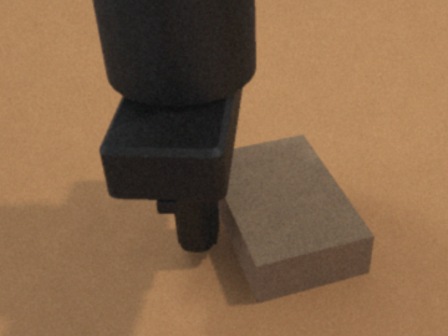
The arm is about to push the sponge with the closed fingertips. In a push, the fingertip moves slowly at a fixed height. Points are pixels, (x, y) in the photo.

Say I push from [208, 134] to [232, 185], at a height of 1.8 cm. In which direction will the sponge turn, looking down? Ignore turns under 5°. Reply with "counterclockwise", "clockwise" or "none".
counterclockwise
